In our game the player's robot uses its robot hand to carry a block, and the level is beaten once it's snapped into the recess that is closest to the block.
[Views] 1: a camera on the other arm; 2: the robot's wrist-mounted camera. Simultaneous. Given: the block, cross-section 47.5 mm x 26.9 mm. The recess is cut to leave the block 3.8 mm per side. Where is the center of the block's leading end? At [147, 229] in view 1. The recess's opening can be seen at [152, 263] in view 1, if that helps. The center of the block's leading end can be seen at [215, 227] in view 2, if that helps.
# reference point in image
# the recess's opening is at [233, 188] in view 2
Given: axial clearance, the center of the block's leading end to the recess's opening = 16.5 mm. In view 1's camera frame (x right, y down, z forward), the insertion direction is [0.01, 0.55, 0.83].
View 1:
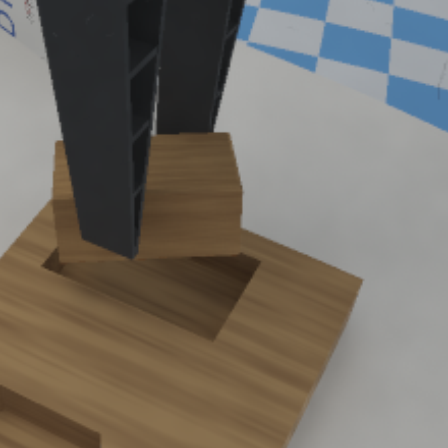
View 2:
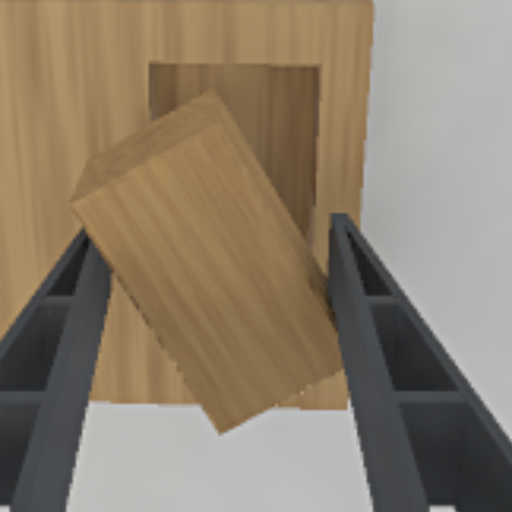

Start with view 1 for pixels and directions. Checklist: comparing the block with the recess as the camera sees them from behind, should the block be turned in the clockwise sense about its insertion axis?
Yes
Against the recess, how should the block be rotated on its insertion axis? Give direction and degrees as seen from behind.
Clockwise 29.8°
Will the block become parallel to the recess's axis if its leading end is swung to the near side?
No
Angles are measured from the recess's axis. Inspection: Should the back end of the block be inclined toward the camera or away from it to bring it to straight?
The back end should be inclined 6.9° toward the camera.
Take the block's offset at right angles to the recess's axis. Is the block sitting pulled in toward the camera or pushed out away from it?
Pulled in toward the camera, 2 mm.
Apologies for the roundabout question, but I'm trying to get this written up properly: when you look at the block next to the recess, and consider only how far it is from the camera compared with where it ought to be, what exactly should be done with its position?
Move it farther from the camera
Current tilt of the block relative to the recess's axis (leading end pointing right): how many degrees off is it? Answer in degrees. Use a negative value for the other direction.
+4.8
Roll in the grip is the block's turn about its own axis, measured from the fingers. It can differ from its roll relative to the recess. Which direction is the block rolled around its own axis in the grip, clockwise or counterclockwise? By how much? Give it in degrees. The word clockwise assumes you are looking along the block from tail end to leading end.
29.8° counterclockwise
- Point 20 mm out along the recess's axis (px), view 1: [156, 214]
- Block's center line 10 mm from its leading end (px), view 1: [146, 200]
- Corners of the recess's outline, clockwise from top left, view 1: [99, 195], [261, 261], [213, 342], [40, 266]
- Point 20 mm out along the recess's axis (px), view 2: [230, 241]
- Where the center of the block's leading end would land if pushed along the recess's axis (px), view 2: [219, 184]
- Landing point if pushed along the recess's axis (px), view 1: [145, 268]
